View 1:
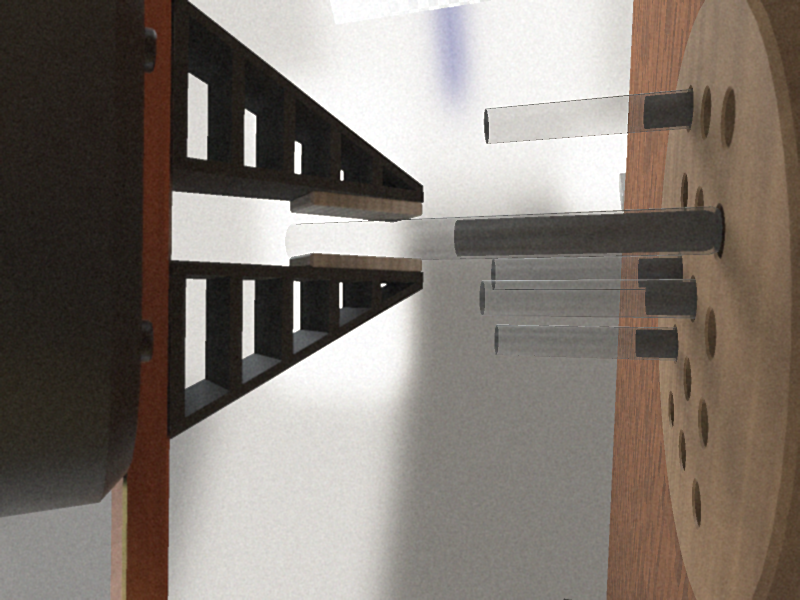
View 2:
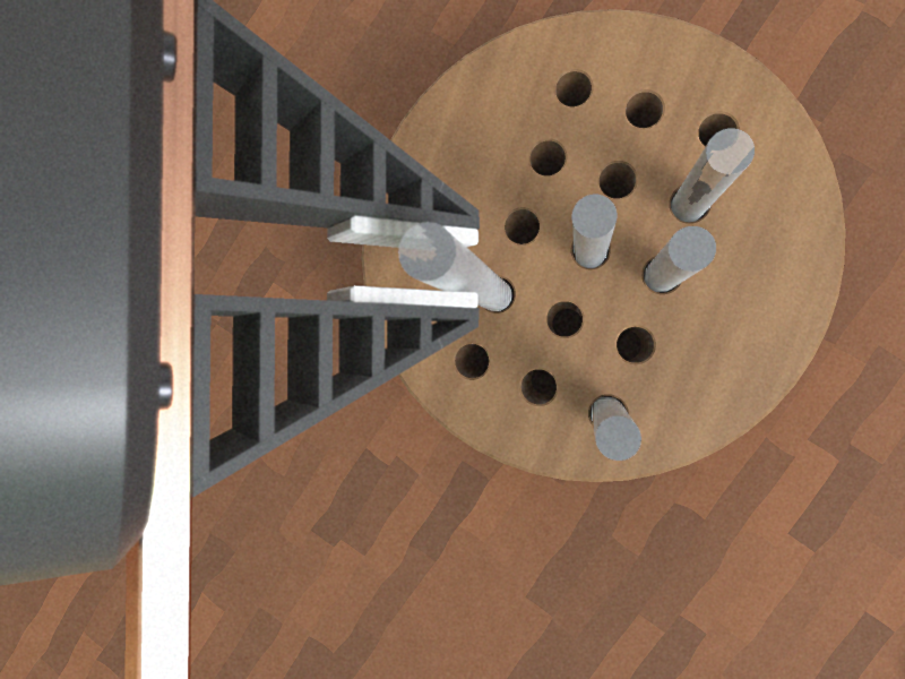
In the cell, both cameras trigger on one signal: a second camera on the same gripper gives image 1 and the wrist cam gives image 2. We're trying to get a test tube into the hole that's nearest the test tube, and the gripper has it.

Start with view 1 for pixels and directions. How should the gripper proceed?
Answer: It's lined up and straight, so guide it straight in.
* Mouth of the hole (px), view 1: (718, 232)
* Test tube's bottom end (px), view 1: (717, 230)
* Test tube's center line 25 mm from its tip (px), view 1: (560, 235)
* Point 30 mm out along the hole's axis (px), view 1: (532, 237)
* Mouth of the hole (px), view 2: (496, 294)
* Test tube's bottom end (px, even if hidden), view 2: (496, 295)
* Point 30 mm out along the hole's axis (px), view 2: (478, 283)
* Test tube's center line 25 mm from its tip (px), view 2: (482, 286)
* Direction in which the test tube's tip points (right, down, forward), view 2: [0.19, 0.01, 0.98]
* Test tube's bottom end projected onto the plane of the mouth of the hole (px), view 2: (496, 295)
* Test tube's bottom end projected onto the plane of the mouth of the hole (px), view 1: (718, 230)
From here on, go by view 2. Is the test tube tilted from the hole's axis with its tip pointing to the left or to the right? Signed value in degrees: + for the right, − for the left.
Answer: 0
